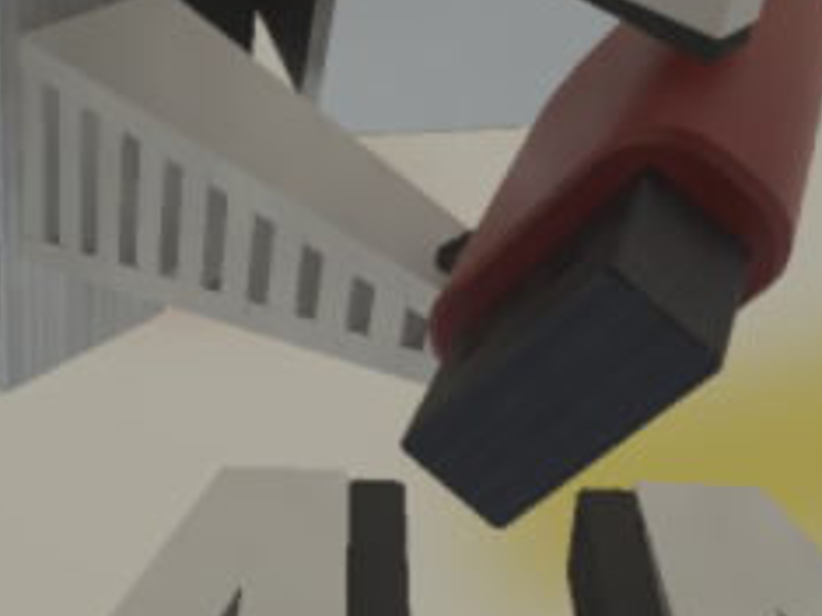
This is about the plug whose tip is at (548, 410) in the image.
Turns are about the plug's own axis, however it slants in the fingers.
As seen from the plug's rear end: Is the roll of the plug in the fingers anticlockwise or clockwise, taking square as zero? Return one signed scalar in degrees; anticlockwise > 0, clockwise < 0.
28

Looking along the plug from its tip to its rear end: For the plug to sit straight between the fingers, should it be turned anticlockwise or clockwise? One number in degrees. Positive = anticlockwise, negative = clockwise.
28
